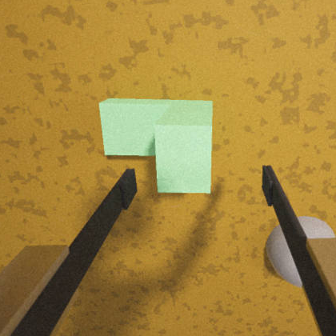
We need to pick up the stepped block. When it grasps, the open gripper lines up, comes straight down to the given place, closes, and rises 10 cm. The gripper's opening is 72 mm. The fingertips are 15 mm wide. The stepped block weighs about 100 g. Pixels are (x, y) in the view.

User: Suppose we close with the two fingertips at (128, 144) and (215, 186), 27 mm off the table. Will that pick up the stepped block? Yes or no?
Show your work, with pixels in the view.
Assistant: Way in: clear.
The fingers overlap it by 36 mm from their tips.
They meet a corner or a slope.
That's too steep for friction to hold.
Answer: No
